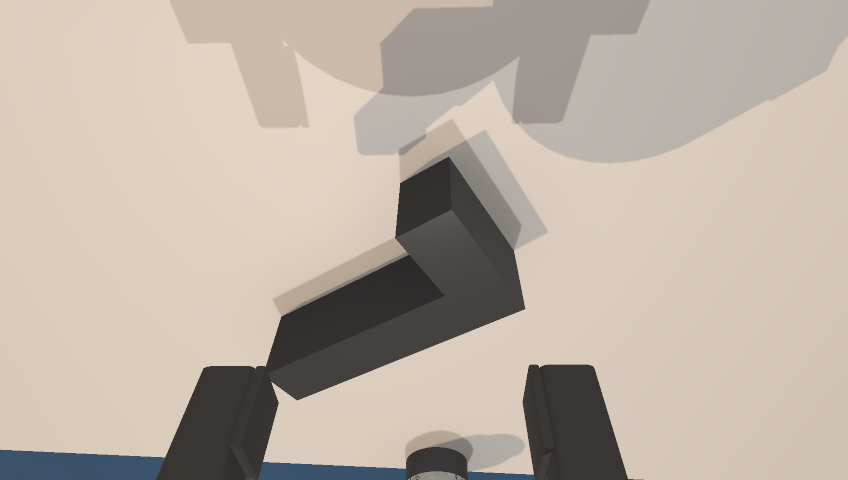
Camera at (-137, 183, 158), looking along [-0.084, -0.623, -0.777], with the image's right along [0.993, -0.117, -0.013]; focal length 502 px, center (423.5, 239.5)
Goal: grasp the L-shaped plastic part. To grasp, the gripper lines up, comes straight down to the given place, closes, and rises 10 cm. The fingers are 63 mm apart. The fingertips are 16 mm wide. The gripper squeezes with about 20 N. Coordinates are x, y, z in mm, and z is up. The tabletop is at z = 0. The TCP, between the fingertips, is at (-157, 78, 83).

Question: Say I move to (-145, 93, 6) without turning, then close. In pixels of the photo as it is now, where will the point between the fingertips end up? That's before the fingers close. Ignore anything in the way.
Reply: (436, 167)

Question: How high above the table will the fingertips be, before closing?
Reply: 6 mm

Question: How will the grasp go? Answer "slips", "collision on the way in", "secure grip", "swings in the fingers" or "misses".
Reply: slips

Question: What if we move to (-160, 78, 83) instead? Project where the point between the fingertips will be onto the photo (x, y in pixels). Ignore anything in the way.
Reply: (385, 384)

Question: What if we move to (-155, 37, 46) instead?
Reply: (427, 363)

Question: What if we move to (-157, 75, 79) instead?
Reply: (401, 378)

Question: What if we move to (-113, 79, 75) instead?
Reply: (573, 345)
